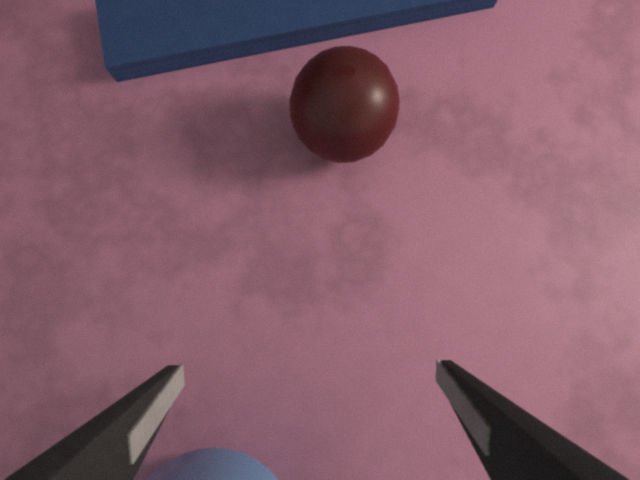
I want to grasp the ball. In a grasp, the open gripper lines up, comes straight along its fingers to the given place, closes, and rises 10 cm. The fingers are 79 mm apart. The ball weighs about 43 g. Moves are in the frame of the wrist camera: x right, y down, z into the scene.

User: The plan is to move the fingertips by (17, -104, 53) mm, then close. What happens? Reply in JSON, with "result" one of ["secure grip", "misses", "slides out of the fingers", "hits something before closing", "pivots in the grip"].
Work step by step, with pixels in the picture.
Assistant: Open fingertips: (265, 104) and (436, 104)
Their height above the table: 30 mm
Way in: clear.
The fingers overlap it by 21 mm from their tips.
Width at the pads: 49 mm
Once gripped, the pads press on it about 10° from head-on.
Weight: about 43 g
Center of mass: (343, 107)
The pads can hold that.
Answer: {"result": "secure grip"}
